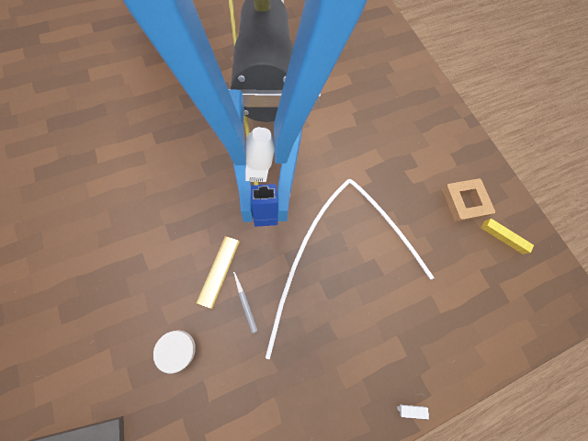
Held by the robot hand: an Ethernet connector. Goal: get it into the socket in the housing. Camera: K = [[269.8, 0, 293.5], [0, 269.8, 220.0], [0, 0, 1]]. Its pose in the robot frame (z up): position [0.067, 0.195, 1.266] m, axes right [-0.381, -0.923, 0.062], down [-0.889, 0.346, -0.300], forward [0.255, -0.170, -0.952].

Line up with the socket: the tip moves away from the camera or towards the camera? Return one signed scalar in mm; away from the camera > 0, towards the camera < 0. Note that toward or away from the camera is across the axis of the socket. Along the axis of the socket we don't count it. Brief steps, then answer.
Tip at (255, 177), socket at (263, 193)
Gap along the axis ≈ 6.6 mm
Pushed straight in, it lands at (256, 184)
Its miss has a component of 9.6 px away from the camera
Scale that way ≈ 1.27 px/mm
Offset = 9.6 / 1.27 = 7.6 mm
Answer: -7.6

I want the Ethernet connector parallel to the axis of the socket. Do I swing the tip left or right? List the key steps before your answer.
Tip at (255, 177)
30 mm back along its center line: (261, 140)
If it were straight, that would be at (251, 134)
The difference has a component of 9.2 px right
At about 2.05 px/mm, that's 9.2 / 2.05 = 4.5 mm
Its tail end leans asin(4.5 / 30) = 9° that way, so its tip points left
Answer: right

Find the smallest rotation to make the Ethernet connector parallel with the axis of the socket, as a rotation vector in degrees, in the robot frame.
[-6, 9, 3]

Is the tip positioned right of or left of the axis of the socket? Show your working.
Tip at (255, 177), socket at (263, 193)
Gap along the axis ≈ 6.6 mm
Pushed straight in, it lands at (256, 184)
Its miss has a component of 6.5 px left
Scale that way ≈ 1.68 px/mm
Offset = 6.5 / 1.68 = 3.9 mm
Answer: left

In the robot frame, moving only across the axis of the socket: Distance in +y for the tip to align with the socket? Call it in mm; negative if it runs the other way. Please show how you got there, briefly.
Move right ≈ 3.9 mm, along [-0.27, -0.96, -0.02]
Move away from the camera ≈ -7.6 mm, along [0.92, -0.25, -0.29]
y: 3.9 × -0.96 + -7.6 × -0.25 = -1.8 mm
Answer: -1.8

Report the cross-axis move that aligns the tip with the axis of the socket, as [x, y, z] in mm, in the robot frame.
[-8.1, -1.8, 2.1]

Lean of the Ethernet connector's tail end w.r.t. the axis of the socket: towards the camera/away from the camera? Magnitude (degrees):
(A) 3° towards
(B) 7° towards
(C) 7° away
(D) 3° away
B

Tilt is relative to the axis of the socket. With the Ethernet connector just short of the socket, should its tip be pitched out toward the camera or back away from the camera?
Out toward the camera

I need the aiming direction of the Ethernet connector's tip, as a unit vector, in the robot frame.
[-0.12, 0.21, -0.97]
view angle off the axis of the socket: 40°
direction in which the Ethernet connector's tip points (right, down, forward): [-0.21, 0.47, 0.86]
